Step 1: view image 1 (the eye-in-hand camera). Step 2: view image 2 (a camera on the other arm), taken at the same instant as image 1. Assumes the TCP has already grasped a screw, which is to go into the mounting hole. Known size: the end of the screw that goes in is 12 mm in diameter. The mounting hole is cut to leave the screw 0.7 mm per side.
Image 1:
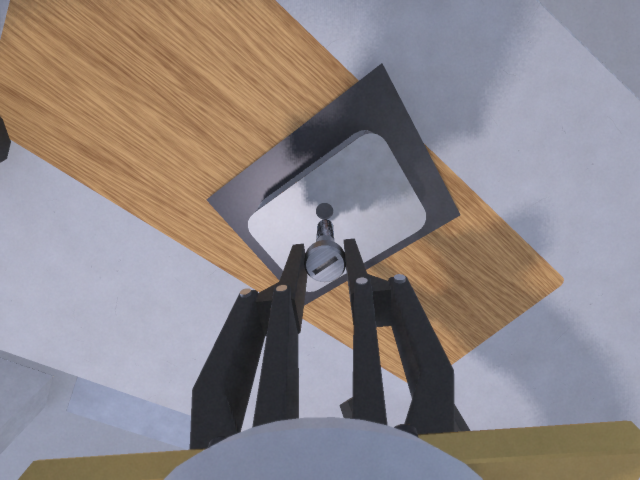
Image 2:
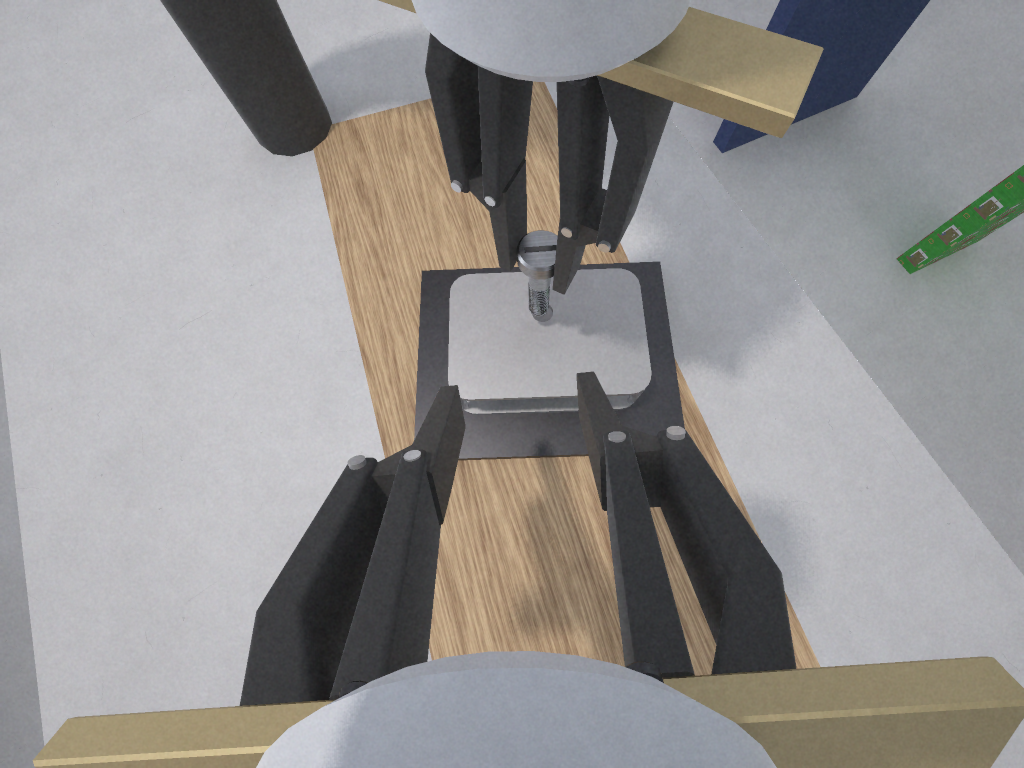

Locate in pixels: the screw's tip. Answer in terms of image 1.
[325, 226]

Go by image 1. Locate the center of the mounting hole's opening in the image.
[324, 211]

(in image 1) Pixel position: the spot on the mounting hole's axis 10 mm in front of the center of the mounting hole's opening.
[324, 215]

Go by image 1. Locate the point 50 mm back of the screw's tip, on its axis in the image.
[325, 259]

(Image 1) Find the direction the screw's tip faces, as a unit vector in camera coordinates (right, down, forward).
[0.00, -0.43, 0.90]

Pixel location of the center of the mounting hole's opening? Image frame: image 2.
[542, 312]

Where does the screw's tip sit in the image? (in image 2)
[538, 307]

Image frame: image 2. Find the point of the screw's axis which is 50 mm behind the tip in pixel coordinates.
[540, 257]

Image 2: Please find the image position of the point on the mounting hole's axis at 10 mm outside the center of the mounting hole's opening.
[542, 304]

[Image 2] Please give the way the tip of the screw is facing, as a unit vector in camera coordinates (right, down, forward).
[0.02, 0.31, 0.95]

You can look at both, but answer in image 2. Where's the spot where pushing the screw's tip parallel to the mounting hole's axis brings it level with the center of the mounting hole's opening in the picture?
[538, 320]

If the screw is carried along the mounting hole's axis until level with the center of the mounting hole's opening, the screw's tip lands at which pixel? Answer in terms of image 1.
[325, 218]

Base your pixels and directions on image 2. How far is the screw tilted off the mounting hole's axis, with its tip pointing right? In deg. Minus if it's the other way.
0

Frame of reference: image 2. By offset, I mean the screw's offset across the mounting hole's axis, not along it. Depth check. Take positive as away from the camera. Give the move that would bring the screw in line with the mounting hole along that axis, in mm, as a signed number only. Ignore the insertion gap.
+5.6
